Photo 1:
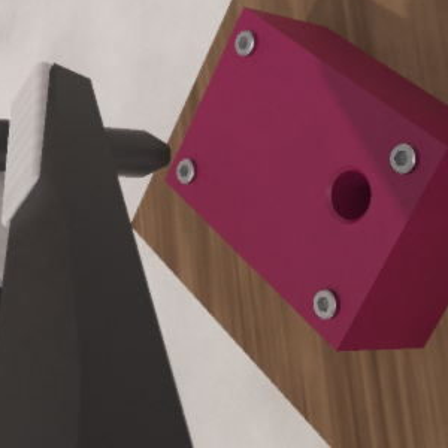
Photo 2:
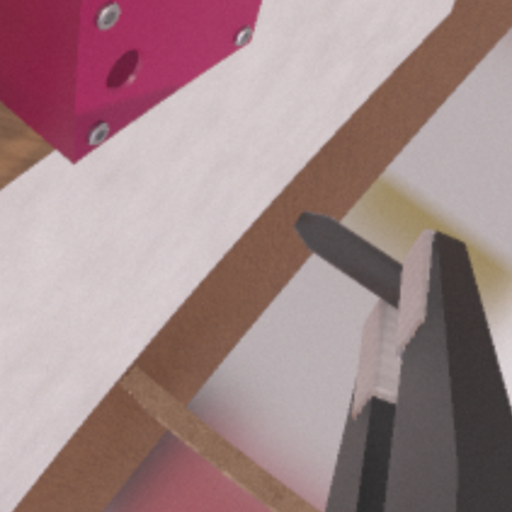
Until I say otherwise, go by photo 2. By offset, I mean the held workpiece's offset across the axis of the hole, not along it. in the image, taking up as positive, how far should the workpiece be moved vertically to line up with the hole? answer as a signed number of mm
+2 mm
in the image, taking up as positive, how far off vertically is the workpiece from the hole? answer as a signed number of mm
-2 mm
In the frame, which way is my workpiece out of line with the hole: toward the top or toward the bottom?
bottom
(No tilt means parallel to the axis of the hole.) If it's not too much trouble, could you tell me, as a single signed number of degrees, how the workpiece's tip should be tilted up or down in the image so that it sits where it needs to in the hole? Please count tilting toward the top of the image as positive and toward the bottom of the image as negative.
+2.8°
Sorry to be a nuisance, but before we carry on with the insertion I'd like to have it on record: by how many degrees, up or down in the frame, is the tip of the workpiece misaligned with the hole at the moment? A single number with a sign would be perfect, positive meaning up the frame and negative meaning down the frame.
-2.8°
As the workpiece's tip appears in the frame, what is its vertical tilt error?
Tip tilted down
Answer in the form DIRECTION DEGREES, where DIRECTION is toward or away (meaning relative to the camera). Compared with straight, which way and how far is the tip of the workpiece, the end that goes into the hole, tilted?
away 1.9
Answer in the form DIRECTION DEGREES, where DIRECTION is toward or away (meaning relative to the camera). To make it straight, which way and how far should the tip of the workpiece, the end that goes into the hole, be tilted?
toward 1.9
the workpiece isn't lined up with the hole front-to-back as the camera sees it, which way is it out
back, away from the camera
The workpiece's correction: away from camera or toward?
Toward the camera.
